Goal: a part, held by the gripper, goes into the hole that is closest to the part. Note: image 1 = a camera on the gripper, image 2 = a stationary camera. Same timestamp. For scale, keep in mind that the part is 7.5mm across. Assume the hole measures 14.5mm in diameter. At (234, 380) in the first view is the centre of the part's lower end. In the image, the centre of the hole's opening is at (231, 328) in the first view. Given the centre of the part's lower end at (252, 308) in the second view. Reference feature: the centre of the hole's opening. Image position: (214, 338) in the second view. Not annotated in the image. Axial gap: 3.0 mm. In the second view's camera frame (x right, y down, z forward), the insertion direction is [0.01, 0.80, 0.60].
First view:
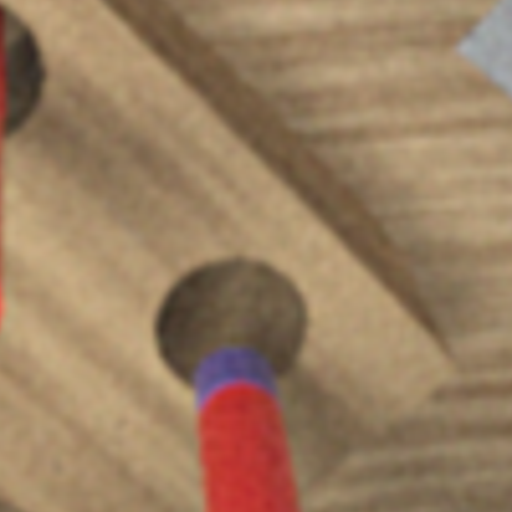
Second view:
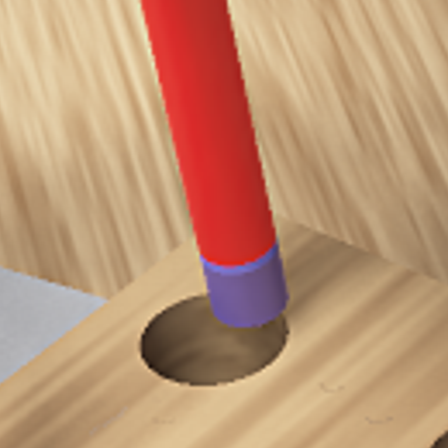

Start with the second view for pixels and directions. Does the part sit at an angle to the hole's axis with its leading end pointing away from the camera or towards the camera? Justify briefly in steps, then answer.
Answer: Leading end at (252, 308)
30 mm back along its center line: (198, 66)
If it were straight, that would be at (216, 51)
The difference has a component of 11.7 px towards the camera
At about 6.04 px/mm, that's 11.7 / 6.04 = 1.9 mm
Its rear end leans asin(1.9 / 30) = 4° that way, so its leading end points away from the camera
Answer: away
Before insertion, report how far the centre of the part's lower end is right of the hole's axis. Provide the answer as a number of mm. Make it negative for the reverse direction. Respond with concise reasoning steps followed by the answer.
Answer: Leading end at (252, 308), hole at (214, 338)
Gap along the axis ≈ 3.0 mm
Pushed straight in, it lands at (255, 331)
Its miss has a component of 41.4 px right
Scale that way ≈ 10.39 px/mm
Offset = 41.4 / 10.39 = 4.0 mm
Answer: 4.0
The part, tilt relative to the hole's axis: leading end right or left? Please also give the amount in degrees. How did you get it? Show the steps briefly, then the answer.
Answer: Leading end at (252, 308)
30 mm back along its center line: (198, 66)
If it were straight, that would be at (216, 51)
The difference has a component of 19.8 px left
At about 11.15 px/mm, that's 19.8 / 11.15 = 1.8 mm
Its rear end leans asin(1.8 / 30) = 3° that way, so its leading end points right
Answer: 3 deg right
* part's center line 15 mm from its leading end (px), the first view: (244, 452)
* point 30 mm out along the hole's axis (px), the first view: (277, 494)
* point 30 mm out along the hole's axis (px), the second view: (176, 84)
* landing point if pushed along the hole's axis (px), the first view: (230, 366)
